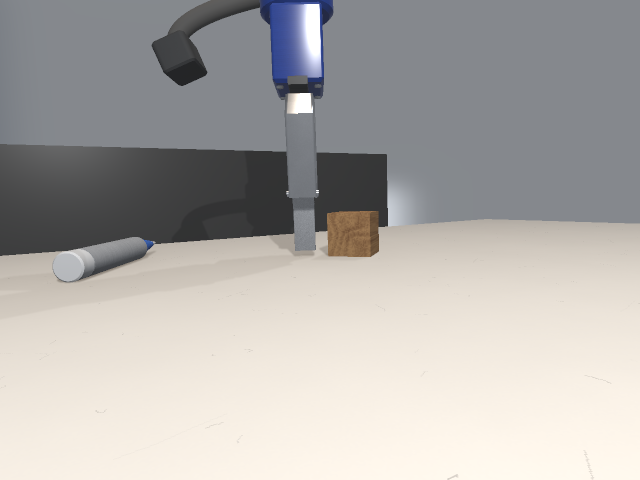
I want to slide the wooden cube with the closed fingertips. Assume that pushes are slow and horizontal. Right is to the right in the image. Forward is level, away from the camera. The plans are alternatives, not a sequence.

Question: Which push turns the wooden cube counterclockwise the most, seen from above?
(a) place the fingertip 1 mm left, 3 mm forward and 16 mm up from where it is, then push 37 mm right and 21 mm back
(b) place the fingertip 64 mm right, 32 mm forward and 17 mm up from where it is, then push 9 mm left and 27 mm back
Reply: (a)

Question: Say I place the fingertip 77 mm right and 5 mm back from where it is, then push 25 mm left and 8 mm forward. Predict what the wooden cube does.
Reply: It slides, and turns counterclockwise by about 20° (seen from above).

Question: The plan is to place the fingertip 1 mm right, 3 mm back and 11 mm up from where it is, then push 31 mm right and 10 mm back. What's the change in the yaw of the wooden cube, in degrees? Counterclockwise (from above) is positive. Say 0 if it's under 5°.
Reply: 37

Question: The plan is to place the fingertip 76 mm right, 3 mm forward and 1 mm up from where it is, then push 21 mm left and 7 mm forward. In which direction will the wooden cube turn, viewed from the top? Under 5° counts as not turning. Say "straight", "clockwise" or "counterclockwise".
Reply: counterclockwise

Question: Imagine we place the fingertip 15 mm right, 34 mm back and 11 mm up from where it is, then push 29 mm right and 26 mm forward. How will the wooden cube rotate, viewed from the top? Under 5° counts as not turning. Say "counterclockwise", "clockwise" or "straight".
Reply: counterclockwise

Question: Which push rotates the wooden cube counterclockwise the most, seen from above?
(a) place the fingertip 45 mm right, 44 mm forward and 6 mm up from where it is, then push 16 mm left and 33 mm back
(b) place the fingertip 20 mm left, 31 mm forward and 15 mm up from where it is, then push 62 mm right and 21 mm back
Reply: (a)

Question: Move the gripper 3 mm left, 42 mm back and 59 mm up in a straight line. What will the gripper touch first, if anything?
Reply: Nothing

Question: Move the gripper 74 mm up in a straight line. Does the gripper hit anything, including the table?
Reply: No
